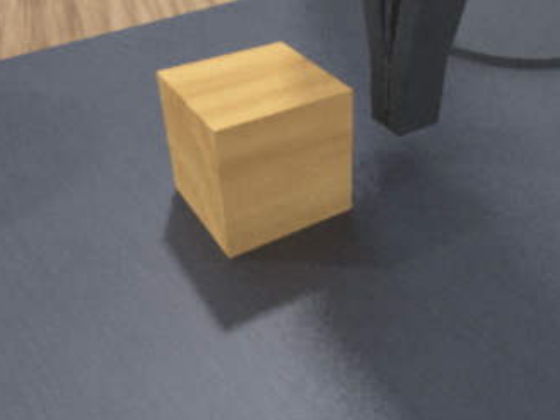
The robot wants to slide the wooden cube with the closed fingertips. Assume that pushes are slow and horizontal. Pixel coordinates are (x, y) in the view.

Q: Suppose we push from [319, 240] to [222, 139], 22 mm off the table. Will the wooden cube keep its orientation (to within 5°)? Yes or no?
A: No
